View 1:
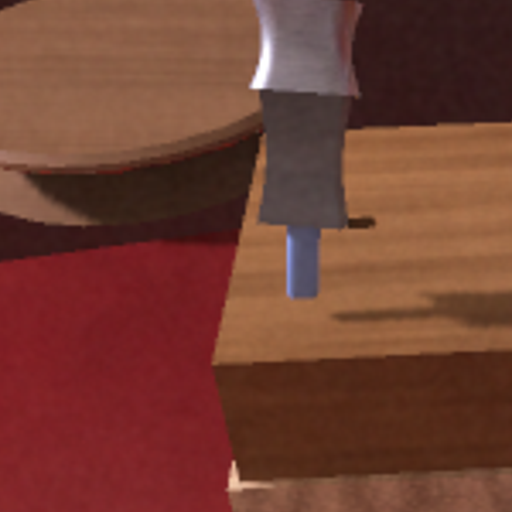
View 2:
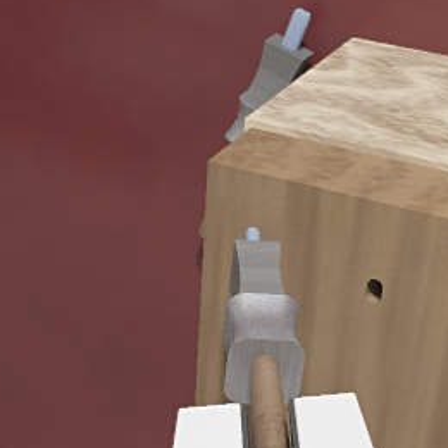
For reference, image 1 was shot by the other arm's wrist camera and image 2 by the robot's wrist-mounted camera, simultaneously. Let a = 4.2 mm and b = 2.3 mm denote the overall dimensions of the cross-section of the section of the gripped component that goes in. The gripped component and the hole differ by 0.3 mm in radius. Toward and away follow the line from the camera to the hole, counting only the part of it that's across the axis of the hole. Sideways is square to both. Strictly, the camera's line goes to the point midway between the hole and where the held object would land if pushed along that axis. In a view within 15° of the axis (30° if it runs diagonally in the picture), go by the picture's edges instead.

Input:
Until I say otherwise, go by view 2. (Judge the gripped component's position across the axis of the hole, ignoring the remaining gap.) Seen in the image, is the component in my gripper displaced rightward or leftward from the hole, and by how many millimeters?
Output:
Leftward, 22.4 mm
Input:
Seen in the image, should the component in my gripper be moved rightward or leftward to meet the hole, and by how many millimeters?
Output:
Rightward, 22.4 mm
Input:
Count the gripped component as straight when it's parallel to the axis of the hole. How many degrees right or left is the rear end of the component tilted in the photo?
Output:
26° right.
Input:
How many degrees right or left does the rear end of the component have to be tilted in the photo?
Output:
26° left.
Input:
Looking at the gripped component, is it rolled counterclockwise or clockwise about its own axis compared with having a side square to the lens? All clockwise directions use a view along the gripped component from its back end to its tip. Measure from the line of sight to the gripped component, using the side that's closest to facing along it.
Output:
clockwise
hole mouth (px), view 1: (361, 222)
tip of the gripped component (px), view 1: (302, 298)
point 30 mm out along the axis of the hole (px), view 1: (331, 13)
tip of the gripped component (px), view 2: (251, 235)
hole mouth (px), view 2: (374, 291)
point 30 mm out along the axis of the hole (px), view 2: (313, 378)
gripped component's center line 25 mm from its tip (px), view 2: (260, 325)
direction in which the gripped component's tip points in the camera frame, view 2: [-0.07, -0.60, 0.80]
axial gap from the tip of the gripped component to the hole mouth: 2.5 mm
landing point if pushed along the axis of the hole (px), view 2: (257, 229)
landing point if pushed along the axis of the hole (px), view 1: (305, 314)
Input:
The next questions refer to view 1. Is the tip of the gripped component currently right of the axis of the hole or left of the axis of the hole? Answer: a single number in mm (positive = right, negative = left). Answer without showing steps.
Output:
-9.3
